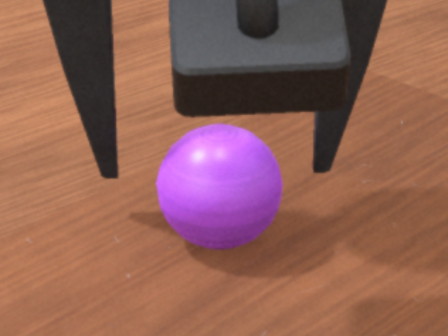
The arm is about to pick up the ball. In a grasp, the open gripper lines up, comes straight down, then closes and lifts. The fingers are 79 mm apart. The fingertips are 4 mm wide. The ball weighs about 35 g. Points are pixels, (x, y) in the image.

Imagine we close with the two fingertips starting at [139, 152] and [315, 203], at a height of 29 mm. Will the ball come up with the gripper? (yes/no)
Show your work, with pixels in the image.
Way in: clear.
The fingers overlap it by 20 mm from their tips.
Width at the pads: 46 mm
Once gripped, the pads press on it about 10° from head-on.
Weight: about 35 g
Center of mass: [219, 186], 1 mm horizontally from the middle of where it's gripped
The pads can hold that.
Answer: yes
